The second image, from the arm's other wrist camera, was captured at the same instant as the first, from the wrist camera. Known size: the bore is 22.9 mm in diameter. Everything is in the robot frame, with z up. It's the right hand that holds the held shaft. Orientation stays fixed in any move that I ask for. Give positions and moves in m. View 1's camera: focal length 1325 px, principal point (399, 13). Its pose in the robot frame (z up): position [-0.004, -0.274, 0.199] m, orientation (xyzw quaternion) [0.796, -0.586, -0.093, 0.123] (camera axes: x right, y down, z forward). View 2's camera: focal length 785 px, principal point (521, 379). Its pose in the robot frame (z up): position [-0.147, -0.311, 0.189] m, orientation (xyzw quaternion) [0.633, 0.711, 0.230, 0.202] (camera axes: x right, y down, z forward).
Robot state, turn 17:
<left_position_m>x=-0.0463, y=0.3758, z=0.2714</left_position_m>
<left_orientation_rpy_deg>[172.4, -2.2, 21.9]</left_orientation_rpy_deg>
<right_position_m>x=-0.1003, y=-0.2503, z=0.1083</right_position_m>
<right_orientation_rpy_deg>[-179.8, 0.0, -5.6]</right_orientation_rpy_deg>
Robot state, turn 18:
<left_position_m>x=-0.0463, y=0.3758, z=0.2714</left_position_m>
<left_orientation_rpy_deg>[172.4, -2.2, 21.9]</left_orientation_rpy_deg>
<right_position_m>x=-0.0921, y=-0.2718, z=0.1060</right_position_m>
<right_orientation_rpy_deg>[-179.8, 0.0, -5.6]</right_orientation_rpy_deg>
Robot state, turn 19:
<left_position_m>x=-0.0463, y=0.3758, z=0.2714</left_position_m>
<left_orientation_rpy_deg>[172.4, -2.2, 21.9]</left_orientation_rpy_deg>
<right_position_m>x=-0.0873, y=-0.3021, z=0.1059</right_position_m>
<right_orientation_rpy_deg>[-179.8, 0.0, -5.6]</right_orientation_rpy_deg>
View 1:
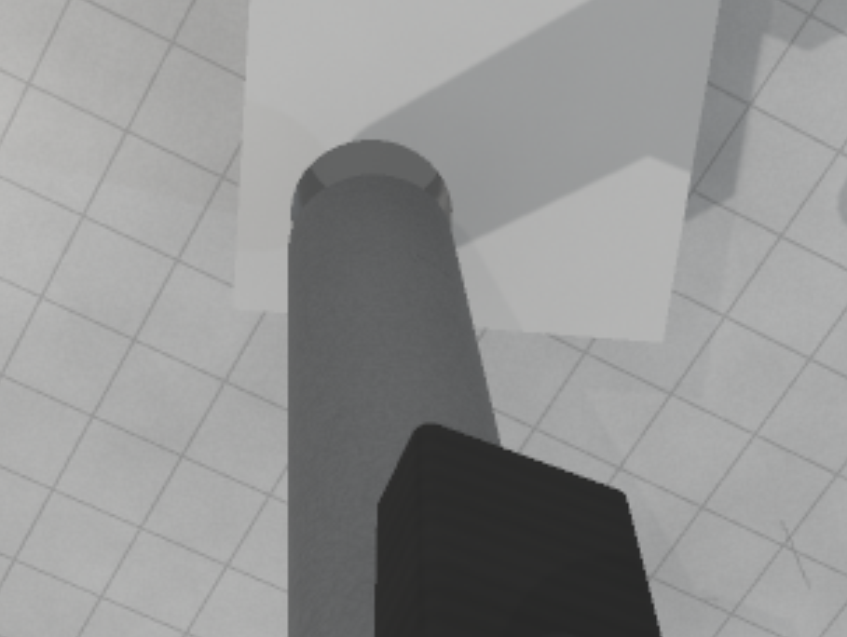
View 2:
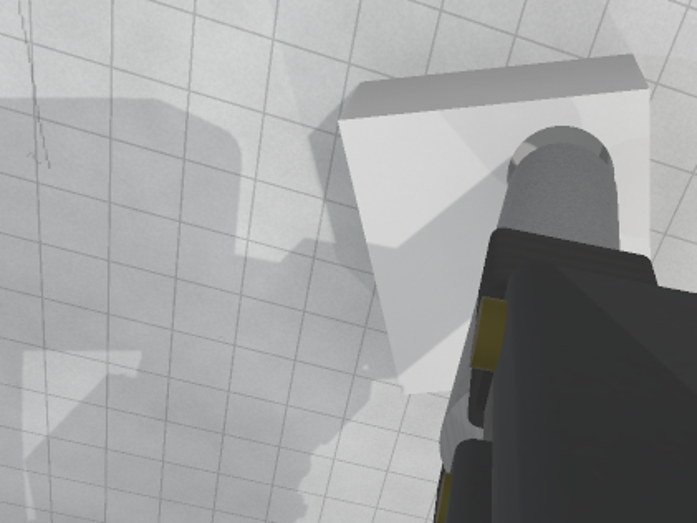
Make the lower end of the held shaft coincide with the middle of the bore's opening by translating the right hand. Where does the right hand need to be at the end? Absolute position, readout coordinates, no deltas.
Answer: x=-0.0872, y=-0.3019, z=0.0958

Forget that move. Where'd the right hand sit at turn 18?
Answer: x=-0.0921, y=-0.2718, z=0.1060
